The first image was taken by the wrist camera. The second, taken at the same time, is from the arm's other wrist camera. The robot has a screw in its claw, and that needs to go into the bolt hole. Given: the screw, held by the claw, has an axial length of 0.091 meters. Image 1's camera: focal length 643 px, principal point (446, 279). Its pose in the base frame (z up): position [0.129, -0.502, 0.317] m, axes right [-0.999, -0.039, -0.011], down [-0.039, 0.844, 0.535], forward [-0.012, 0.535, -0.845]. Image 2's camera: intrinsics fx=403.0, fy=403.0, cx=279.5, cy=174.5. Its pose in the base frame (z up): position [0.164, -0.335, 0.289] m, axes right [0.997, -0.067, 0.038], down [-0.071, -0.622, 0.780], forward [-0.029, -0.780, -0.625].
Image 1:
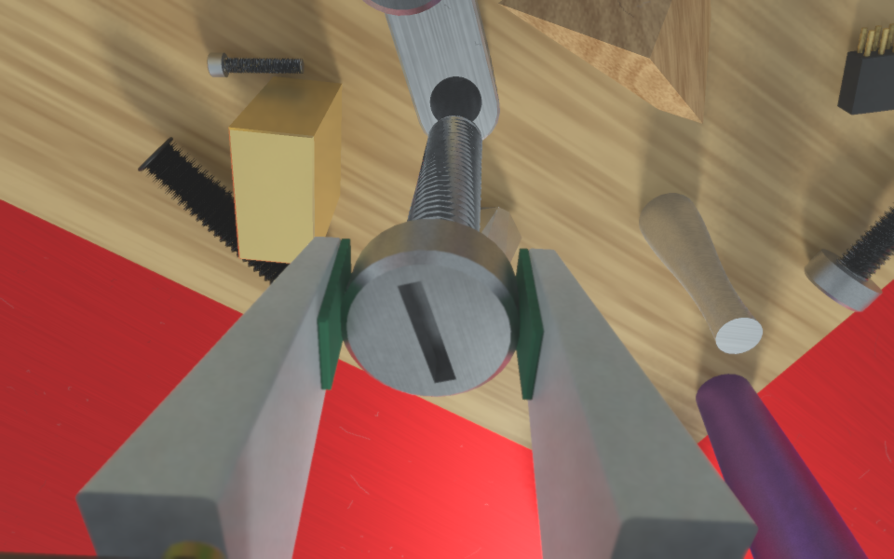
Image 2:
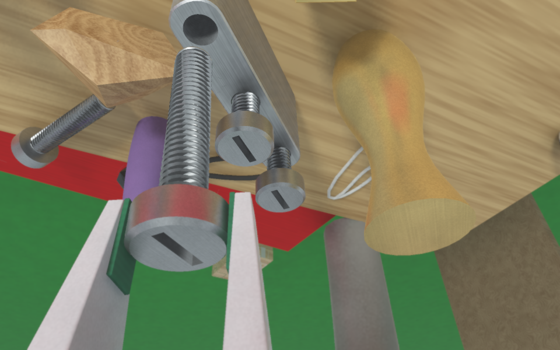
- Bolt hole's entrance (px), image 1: (455, 102)
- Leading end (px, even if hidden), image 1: (455, 141)
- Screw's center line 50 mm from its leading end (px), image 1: (443, 221)
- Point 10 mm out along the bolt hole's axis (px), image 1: (455, 112)
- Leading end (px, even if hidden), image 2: (194, 61)
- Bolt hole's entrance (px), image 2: (200, 30)
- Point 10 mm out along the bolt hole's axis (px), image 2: (198, 42)
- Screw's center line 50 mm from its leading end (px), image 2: (187, 146)
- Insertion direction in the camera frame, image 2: [-0.04, -0.78, 0.63]
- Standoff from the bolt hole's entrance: 28.2 mm
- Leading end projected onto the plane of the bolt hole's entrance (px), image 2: (199, 25)
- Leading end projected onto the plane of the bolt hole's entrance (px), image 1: (455, 110)

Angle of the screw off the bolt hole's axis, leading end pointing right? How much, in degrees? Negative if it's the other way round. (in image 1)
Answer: 2.8

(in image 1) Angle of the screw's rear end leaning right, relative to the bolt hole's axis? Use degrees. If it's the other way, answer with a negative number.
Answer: -2.8

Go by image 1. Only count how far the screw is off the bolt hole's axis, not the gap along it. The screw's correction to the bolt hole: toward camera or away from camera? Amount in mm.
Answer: Toward camera, 2.5 mm.

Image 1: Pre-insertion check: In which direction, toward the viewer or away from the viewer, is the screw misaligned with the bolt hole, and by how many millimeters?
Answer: Away from the viewer, 2.5 mm

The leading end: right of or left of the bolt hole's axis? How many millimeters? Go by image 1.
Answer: Left, 0.2 mm

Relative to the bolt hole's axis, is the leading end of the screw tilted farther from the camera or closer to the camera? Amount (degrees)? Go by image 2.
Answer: Farther, 1.0°

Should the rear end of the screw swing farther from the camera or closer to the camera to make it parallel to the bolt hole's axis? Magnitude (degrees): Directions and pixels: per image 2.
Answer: Farther, 1.0°

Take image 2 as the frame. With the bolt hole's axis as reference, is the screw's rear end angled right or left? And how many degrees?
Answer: Right, 2.6°
